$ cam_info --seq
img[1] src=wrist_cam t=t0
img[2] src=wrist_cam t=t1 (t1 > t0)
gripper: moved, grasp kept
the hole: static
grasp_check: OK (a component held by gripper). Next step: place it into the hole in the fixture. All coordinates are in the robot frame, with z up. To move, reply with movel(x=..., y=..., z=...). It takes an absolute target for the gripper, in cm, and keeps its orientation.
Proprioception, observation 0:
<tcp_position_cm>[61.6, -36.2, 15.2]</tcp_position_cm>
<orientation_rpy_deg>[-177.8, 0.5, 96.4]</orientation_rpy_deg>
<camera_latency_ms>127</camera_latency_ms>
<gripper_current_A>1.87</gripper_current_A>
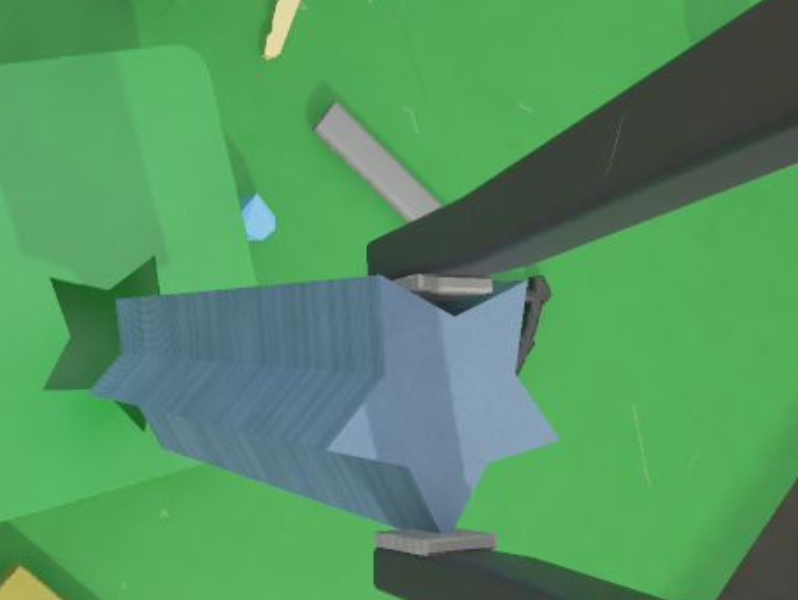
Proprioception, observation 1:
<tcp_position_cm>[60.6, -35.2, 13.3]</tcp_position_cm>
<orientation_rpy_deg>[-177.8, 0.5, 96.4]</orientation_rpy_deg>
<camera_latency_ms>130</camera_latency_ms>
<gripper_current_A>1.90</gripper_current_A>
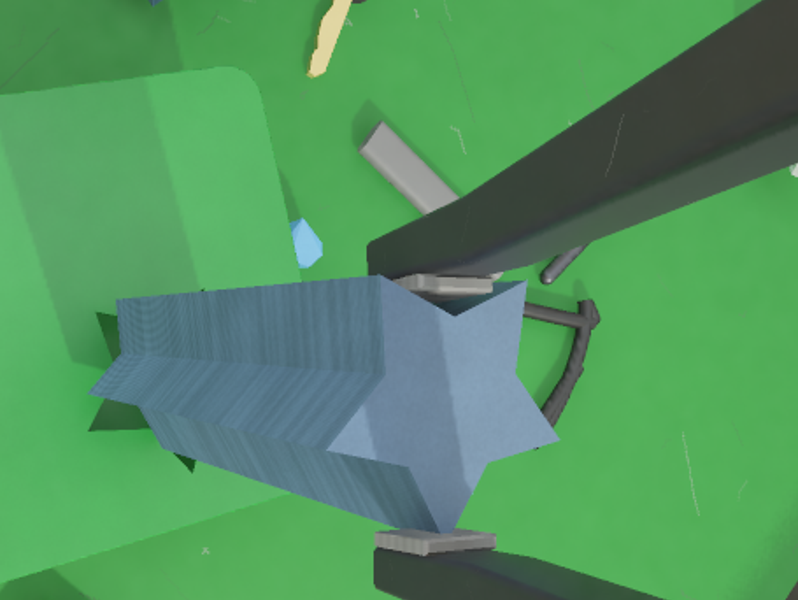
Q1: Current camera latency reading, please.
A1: 130 ms
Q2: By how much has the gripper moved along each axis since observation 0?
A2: [-1.0, 1.0, -1.9]
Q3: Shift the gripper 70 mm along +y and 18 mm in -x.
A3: movel(x=58.8, y=-28.2, z=13.3)
